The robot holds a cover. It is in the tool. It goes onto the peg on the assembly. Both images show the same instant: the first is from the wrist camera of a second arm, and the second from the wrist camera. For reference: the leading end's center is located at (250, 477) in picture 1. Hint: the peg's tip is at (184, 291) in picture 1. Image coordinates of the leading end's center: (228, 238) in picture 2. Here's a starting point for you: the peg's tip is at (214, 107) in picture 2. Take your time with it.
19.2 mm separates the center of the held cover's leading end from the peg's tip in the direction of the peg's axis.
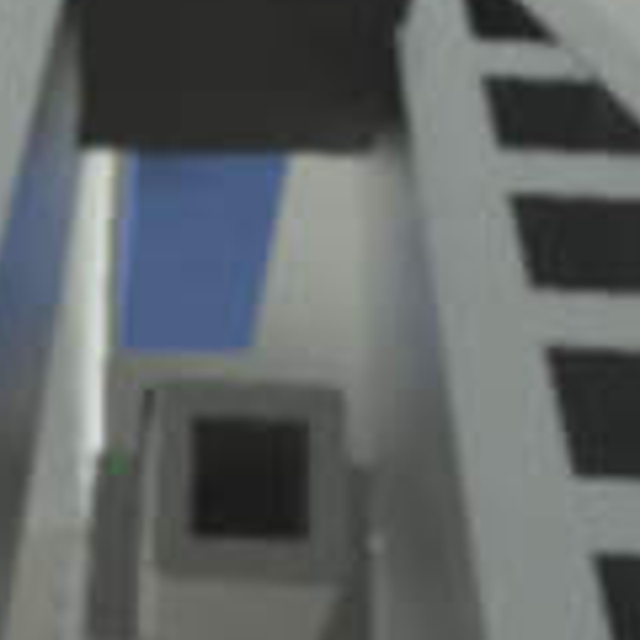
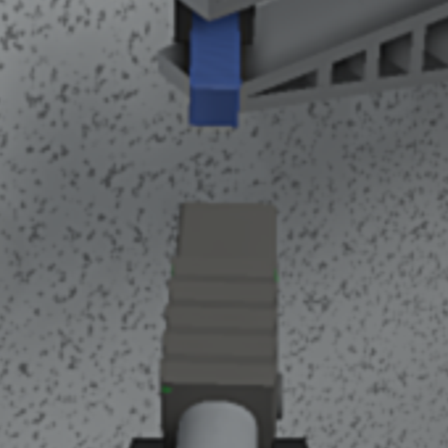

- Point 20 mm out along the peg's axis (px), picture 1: (162, 448)
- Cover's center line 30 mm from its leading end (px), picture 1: (212, 630)
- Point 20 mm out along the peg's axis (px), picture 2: (213, 209)
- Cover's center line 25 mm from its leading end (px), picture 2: (219, 409)
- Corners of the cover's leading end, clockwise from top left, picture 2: (180, 199), (276, 202), (274, 275), (181, 273)
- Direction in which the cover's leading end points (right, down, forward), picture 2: [0.04, -0.54, 0.84]
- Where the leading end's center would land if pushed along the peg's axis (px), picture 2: (227, 139)
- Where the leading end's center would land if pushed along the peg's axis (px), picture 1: (283, 329)
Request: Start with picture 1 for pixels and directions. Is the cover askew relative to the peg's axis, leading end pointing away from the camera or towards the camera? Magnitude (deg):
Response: Towards, 2 degrees
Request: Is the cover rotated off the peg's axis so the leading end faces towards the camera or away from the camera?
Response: Towards
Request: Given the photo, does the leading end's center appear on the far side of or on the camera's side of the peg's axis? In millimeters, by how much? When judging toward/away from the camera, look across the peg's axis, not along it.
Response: Camera's side, 1 mm
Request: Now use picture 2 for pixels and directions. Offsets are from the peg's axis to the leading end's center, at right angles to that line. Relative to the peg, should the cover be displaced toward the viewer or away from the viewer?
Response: Toward the viewer
